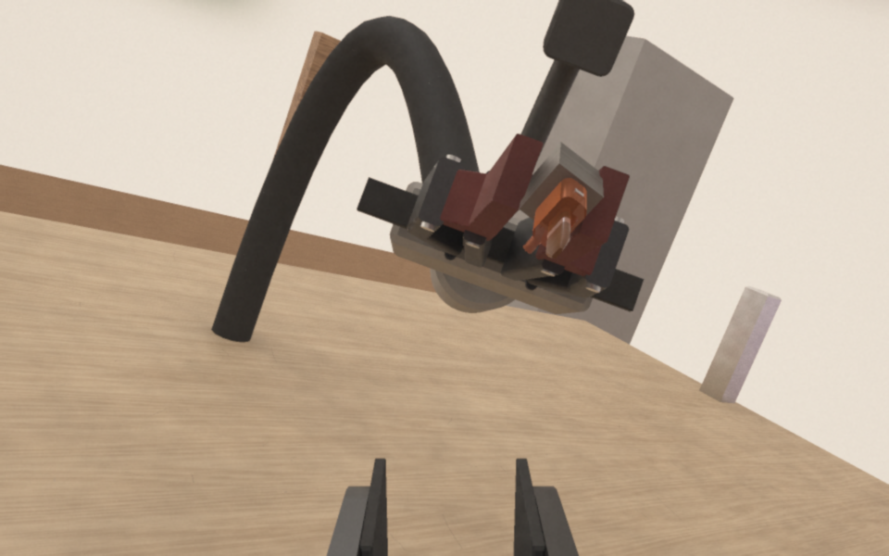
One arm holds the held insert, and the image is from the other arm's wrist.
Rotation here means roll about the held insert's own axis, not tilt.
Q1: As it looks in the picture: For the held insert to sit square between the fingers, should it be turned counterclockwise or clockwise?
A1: Counterclockwise
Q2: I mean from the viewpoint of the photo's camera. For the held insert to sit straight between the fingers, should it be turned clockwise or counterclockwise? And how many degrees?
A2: Counterclockwise, 17°
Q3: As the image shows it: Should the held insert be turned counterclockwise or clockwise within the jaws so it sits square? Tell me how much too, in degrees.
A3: Counterclockwise, 17°
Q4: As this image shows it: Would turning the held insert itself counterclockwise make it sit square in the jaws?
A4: Yes
